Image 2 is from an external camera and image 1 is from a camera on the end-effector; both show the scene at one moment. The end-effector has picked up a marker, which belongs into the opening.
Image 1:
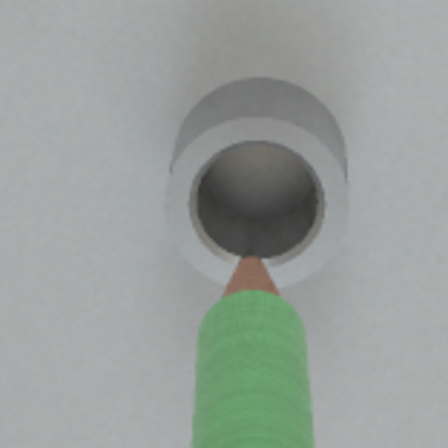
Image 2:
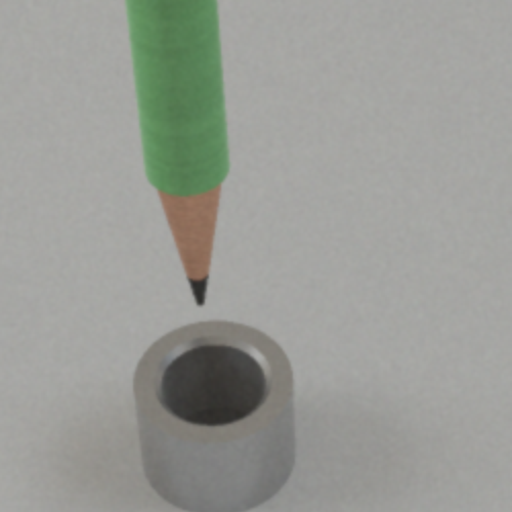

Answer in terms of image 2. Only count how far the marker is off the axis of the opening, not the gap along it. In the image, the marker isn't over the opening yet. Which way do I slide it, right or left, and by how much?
Right, 1.3 mm
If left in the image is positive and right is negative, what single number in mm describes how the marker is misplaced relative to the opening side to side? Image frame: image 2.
+1.3 mm
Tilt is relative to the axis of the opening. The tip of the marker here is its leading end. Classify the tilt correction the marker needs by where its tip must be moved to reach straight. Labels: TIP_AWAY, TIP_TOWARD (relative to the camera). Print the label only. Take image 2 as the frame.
TIP_AWAY
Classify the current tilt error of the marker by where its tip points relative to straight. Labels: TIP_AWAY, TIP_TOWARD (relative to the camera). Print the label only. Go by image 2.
TIP_TOWARD
